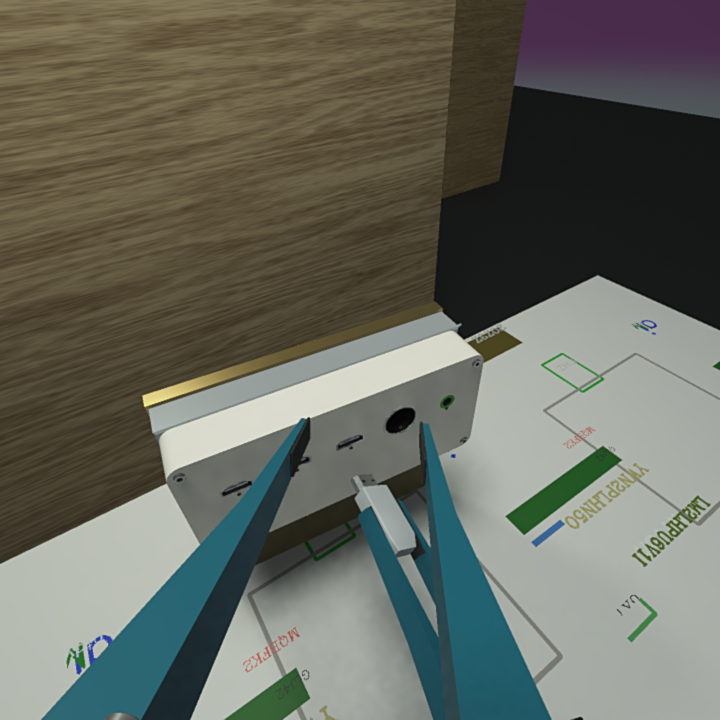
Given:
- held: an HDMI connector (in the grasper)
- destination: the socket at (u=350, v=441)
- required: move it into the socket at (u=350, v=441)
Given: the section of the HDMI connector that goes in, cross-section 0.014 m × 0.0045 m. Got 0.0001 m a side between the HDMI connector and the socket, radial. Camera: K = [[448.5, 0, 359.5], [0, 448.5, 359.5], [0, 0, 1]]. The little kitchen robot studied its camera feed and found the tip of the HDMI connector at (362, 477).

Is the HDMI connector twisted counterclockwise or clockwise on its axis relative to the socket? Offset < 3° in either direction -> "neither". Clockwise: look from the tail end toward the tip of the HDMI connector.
Clockwise
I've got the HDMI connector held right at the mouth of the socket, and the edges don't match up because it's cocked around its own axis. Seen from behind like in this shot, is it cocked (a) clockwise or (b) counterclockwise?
a
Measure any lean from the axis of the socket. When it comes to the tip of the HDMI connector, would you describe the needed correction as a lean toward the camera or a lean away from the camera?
Away
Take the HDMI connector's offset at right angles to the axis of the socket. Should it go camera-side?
Yes.
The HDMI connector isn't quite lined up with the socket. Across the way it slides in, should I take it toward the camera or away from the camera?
toward
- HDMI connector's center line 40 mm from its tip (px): (400, 546)
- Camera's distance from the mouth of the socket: 23.3 cm
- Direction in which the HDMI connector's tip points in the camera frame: [-0.44, -0.64, 0.63]
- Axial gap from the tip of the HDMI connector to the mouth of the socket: 11.0 mm
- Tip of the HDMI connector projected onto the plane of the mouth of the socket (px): (353, 461)
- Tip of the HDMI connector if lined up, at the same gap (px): (359, 456)
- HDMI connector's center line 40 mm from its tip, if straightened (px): (401, 542)
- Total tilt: 5°
